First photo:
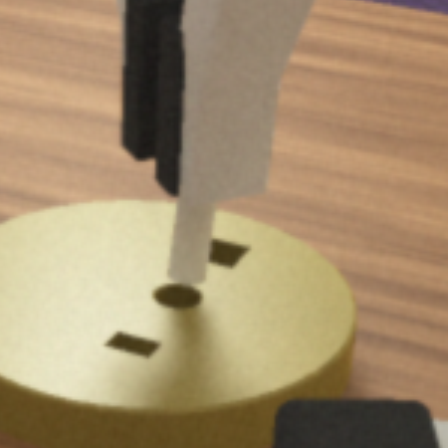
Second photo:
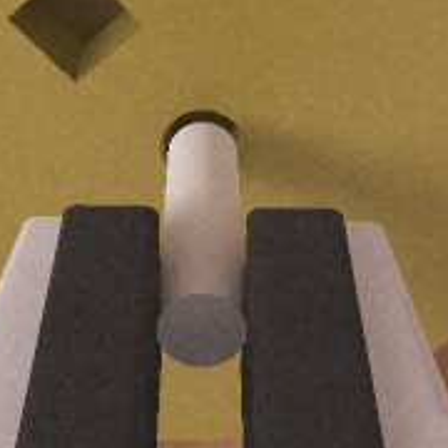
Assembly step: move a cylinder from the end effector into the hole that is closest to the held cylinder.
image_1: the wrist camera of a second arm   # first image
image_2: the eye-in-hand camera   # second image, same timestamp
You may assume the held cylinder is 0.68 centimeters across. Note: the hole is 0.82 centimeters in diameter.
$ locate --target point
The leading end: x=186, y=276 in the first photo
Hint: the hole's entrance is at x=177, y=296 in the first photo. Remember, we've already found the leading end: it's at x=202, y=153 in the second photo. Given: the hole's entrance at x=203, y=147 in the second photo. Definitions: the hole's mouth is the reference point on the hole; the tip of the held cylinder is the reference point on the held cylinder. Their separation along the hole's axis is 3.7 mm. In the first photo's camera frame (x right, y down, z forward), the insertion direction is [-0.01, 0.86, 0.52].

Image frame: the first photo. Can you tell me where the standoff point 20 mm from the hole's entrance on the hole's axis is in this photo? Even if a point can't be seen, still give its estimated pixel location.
x=183, y=193
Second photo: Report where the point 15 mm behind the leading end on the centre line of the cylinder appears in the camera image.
x=202, y=230
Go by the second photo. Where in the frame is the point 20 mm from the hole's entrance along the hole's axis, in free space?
x=202, y=265
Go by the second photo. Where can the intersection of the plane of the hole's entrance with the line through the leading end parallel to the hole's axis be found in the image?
x=203, y=135
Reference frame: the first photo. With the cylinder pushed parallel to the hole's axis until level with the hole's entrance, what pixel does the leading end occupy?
x=185, y=294
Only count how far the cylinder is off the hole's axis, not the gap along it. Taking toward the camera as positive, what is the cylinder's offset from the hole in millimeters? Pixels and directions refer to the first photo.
-0.8 mm
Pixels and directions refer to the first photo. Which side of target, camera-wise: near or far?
Far.
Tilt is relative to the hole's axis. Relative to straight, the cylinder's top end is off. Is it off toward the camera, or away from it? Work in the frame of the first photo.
away
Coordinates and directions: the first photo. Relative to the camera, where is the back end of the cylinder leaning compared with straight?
Away from the camera
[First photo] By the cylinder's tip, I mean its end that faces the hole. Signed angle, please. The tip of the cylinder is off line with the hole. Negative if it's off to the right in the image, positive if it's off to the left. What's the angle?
4°
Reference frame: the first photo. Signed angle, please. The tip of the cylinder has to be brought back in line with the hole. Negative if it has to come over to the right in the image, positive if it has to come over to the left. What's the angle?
-4°
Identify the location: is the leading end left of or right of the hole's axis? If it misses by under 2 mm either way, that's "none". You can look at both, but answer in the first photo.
none
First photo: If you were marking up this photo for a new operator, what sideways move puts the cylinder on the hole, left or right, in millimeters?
Left, 1.3 mm
